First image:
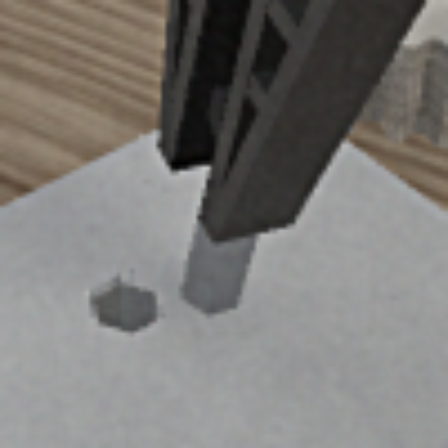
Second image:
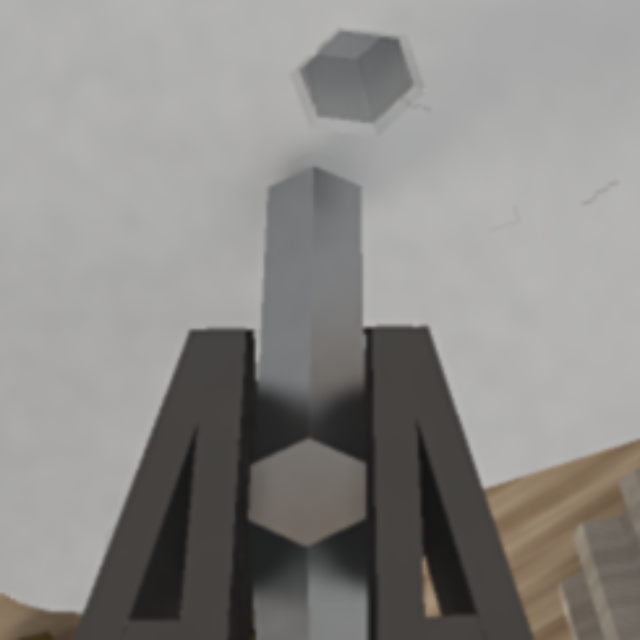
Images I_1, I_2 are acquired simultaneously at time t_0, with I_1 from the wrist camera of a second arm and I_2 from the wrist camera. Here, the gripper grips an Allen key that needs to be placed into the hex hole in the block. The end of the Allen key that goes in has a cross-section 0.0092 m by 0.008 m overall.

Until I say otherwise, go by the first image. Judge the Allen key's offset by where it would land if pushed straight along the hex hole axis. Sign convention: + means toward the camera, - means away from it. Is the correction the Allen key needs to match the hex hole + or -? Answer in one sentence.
The correction is +.
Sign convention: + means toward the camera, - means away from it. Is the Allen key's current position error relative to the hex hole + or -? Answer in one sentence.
The error is -.
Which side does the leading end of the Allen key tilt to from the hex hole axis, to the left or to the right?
left
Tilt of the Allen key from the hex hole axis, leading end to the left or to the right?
left
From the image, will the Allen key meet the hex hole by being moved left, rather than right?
Yes
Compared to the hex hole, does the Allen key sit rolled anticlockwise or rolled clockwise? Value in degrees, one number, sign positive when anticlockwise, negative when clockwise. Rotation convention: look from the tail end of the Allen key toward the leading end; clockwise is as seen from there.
-15.3
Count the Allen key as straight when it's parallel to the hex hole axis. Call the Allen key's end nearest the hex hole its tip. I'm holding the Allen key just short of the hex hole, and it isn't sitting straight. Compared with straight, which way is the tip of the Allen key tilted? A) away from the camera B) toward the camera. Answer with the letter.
A
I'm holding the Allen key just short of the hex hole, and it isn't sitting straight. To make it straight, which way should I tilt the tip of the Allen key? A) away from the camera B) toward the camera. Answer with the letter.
B
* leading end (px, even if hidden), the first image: [209, 293]
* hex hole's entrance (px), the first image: [127, 303]
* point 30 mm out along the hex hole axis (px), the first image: [130, 136]
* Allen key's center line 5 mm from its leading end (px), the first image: [215, 270]
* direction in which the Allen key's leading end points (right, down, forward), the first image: [-0.25, 0.67, 0.70]
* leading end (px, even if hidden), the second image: [315, 202]
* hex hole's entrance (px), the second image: [358, 83]
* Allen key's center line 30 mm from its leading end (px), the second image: [310, 482]
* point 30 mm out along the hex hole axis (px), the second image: [417, 320]
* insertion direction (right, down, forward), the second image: [-0.15, -0.48, 0.86]
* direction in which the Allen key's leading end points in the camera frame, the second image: [-0.01, -0.55, 0.83]
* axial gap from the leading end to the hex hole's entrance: 1.7 mm
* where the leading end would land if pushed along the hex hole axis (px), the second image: [313, 190]
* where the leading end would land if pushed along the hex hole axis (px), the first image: [209, 301]
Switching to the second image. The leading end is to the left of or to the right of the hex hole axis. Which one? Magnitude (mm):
left, 5.8 mm
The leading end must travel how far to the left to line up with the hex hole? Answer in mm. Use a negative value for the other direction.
-5.8
